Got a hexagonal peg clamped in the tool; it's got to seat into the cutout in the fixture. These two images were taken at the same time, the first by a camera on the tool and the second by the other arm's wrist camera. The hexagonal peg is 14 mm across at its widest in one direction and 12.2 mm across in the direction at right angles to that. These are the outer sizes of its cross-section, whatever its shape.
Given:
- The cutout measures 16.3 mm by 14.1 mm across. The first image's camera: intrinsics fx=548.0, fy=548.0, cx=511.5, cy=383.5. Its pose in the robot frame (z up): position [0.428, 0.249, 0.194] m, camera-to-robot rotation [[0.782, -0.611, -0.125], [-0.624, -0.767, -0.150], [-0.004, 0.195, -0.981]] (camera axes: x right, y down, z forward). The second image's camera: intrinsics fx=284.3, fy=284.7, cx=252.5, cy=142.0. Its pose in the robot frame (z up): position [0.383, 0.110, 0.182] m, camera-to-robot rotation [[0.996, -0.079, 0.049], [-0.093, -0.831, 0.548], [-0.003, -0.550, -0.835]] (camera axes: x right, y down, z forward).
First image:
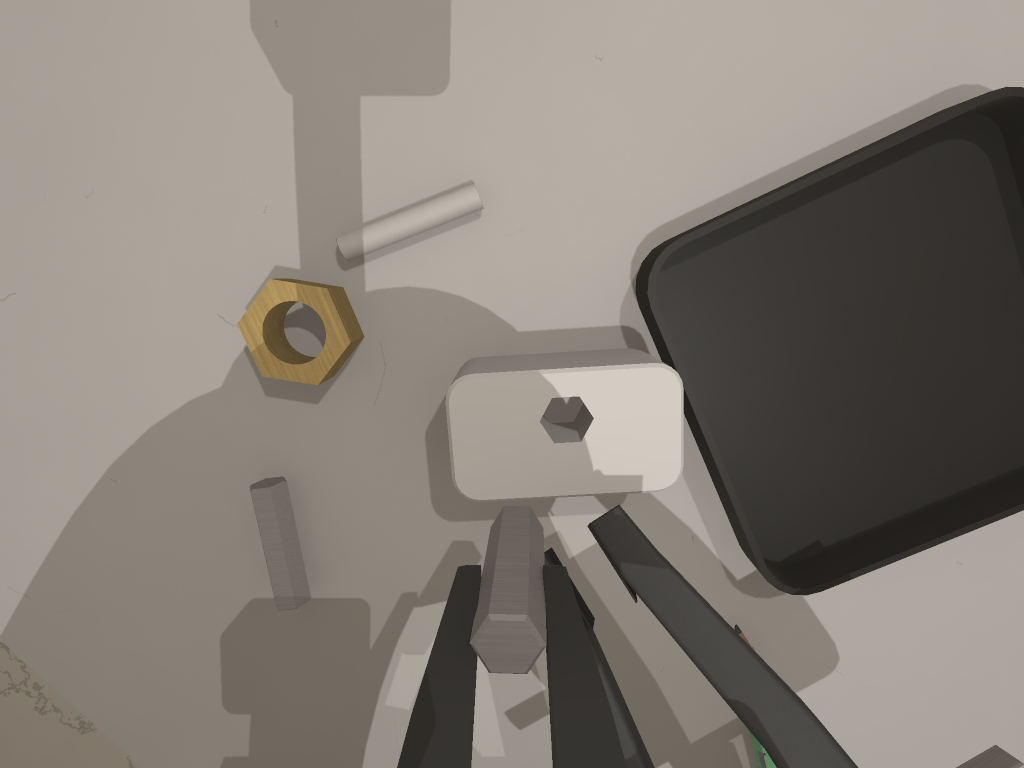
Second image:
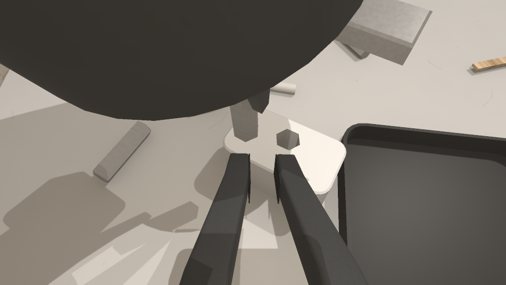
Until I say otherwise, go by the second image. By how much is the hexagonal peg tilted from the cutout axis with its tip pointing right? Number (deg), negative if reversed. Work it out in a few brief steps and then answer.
Tip at [246, 132]
20 mm back along its center line: [244, 106]
If it were straight, that would be at [245, 107]
The difference has a component of 1.5 px left
At about 2.1 px/mm, that's 1.5 / 2.1 = 0.7 mm
Its rear end leans asin(0.7 / 20) = 2° that way, so its tip points right
Answer: 2
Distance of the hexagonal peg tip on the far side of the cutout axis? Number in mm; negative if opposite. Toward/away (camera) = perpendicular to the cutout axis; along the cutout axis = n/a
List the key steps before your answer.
The second image: tip at [246, 132], cutout at [287, 139]
The first image: tip at [517, 526], cutout at [566, 420]
Let g be the gap along the axis, d the offset away from the second image's camera, and s the offset to the right in the second image
s ≈ -24.0 mm
In the second image it looks 0.0 mm out along the axis: 0.57 g + 0.82 d + 0.1 s = 0.0
In the first image it looks 22.2 mm out along the axis: 0.28 g - 0.95 d - 0.13 s = 22.2
Solving: g = 23.2 mm, d = -13.2 mm
Answer: -13.2
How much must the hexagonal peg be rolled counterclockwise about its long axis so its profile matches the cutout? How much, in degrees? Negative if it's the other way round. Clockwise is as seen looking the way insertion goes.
4
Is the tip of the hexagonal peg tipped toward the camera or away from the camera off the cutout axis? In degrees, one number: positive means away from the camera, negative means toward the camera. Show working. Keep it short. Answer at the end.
If it were straight, the hexagonal peg would be seen about 36° from end-on
It's seen about 37° from end-on
Its rear end leans 37 - 36 = 1° away from the camera, so its tip points toward the camera
Answer: -1
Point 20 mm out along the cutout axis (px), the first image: [573, 439]
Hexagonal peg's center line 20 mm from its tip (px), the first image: [514, 565]
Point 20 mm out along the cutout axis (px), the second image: [291, 119]
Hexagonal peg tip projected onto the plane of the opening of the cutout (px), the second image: [247, 154]
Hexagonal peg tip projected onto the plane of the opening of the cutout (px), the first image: [516, 492]
